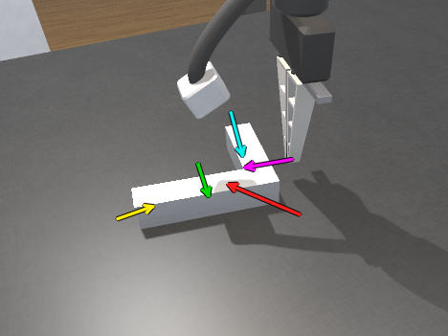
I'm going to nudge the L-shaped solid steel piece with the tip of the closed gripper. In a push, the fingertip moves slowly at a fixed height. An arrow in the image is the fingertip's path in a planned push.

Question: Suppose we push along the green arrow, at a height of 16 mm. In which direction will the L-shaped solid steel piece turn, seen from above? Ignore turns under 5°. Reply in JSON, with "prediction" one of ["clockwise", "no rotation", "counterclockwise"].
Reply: {"prediction": "counterclockwise"}
